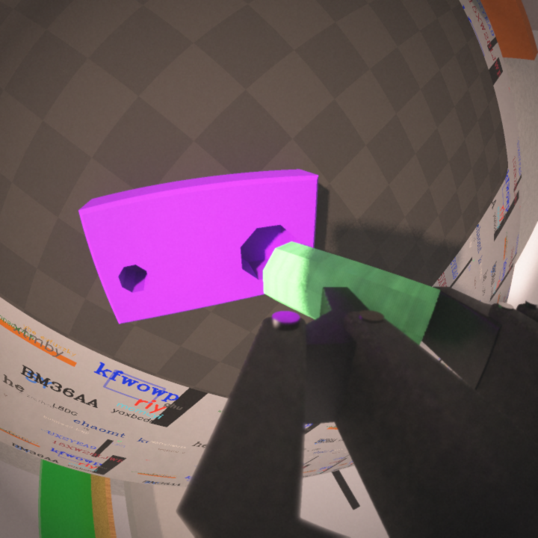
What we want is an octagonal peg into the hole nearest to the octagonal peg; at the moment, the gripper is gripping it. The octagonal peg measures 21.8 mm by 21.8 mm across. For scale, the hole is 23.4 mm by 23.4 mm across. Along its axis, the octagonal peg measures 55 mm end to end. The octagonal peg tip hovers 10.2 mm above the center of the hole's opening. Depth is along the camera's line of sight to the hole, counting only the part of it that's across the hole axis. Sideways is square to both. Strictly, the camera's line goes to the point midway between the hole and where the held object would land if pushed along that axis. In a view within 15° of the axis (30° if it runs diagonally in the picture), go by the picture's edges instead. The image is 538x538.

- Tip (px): (283, 271)
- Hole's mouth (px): (269, 253)
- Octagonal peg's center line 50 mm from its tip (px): (411, 322)
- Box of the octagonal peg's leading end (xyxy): [263, 242, 301, 299]
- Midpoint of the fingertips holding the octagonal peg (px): (389, 316)
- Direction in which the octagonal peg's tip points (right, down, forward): [-0.72, -0.29, 0.62]
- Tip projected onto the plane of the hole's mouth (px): (274, 259)
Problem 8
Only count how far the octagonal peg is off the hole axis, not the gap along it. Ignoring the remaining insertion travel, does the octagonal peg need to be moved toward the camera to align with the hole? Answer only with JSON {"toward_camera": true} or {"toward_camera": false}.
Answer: {"toward_camera": true}
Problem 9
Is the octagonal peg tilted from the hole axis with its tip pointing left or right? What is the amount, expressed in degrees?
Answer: Left, 24°
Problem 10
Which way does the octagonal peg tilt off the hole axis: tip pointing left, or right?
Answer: Left
